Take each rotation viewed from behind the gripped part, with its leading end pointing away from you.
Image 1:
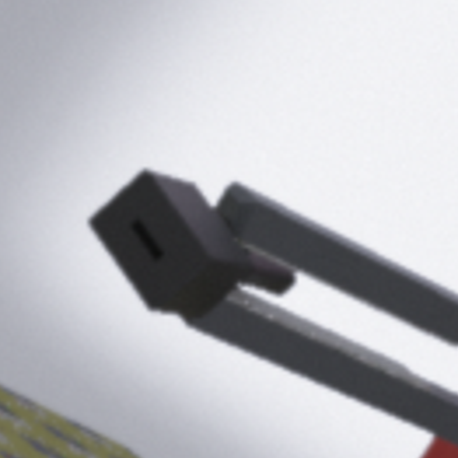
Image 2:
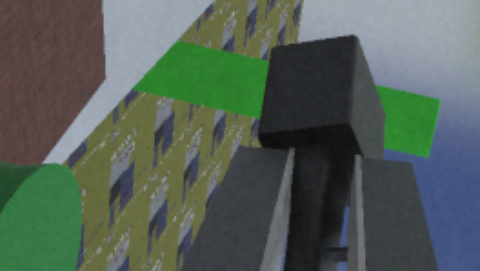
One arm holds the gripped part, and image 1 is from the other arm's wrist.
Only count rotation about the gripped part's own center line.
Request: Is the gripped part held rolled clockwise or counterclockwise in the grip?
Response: counterclockwise

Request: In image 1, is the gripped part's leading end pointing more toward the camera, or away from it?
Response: toward

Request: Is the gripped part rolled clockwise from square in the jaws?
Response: no
